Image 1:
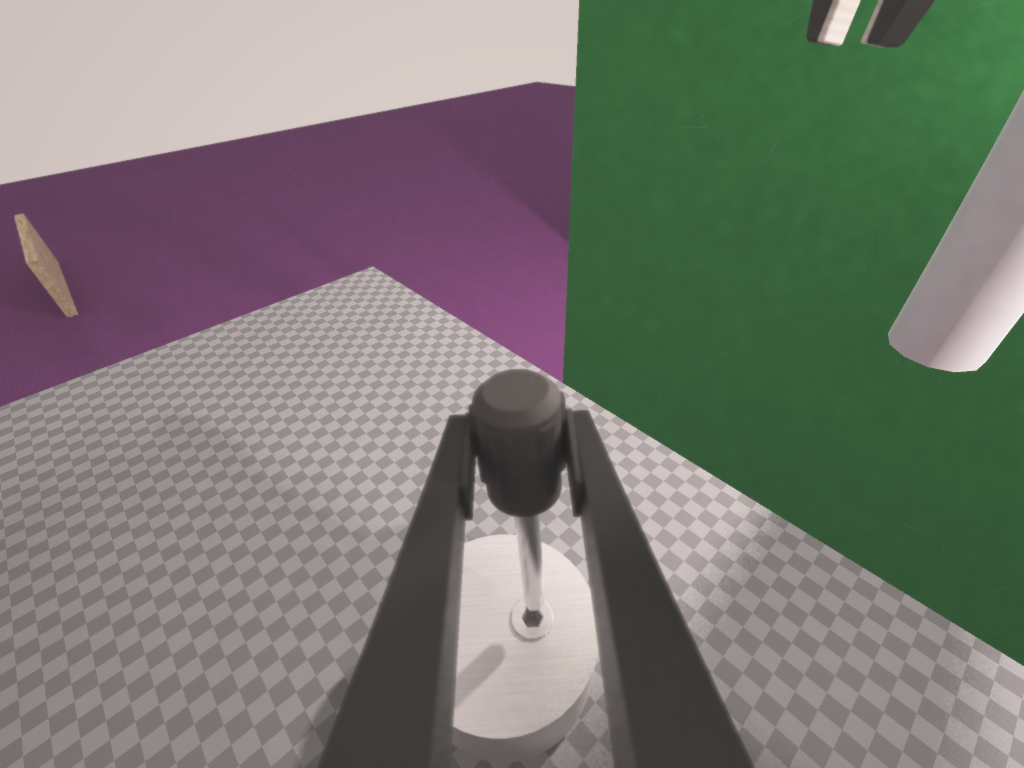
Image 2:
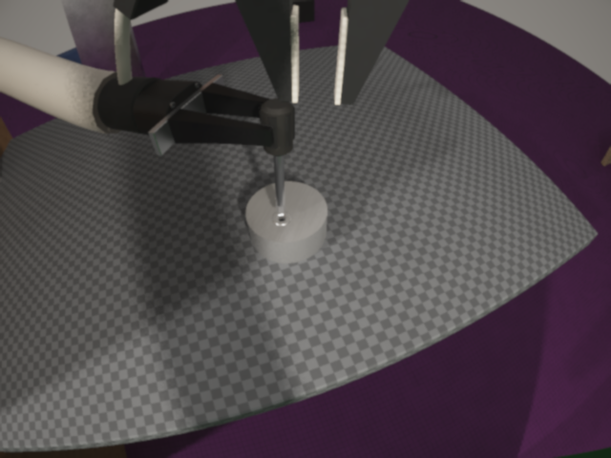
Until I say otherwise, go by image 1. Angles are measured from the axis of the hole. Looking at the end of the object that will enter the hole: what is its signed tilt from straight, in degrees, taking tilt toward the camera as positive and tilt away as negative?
2°
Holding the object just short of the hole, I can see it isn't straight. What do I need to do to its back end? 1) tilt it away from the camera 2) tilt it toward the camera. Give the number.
2
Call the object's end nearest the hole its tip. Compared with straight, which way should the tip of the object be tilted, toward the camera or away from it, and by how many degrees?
Away from the camera, 2°
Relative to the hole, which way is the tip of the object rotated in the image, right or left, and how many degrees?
Right, 2 degrees
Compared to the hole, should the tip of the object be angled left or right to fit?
Left.
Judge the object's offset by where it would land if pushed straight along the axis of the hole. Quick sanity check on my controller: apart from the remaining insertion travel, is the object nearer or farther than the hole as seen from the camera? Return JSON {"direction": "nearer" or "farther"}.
{"direction": "farther"}
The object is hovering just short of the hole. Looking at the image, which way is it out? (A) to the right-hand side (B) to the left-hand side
A
